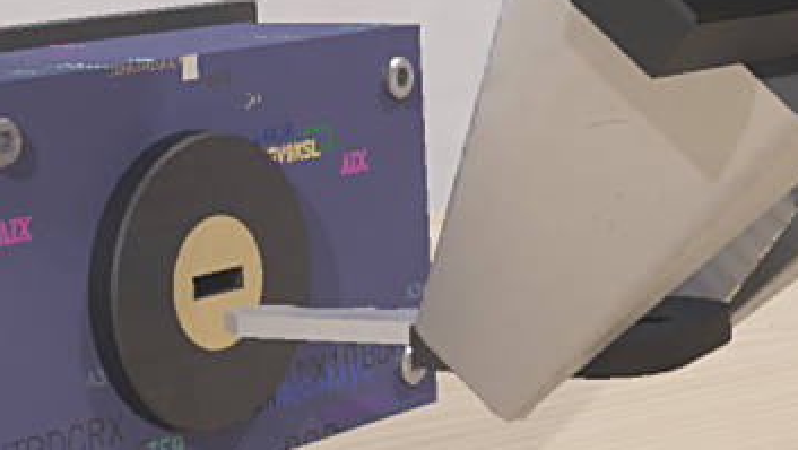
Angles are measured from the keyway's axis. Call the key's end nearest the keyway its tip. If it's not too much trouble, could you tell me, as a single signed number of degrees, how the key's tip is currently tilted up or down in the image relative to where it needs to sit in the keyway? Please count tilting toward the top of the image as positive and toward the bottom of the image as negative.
-2°

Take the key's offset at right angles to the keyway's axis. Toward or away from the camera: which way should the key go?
Away from the camera

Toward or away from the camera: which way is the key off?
Toward the camera

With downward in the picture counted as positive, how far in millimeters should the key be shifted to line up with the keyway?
-3 mm

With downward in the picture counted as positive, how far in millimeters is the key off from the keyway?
+3 mm

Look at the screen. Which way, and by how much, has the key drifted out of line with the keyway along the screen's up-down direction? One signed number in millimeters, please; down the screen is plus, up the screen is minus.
+3 mm

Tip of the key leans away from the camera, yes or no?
No
